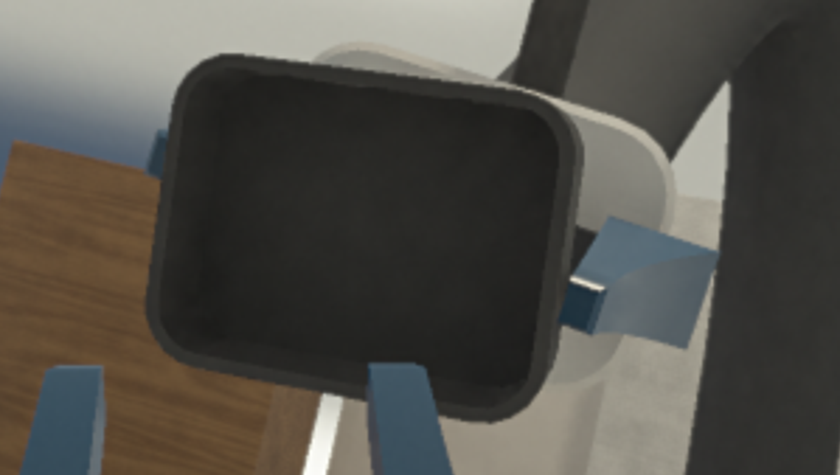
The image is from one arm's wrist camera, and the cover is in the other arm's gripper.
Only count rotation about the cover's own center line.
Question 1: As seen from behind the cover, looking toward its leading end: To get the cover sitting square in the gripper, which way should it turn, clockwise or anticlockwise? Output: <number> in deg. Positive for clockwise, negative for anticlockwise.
-10
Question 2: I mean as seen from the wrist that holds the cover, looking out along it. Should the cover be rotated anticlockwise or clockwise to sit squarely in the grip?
anticlockwise
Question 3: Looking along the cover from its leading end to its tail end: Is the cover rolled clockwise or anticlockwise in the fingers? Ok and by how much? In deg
anticlockwise, 10°
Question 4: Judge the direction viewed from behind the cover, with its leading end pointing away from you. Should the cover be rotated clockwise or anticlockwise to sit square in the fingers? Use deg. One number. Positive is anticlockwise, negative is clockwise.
10
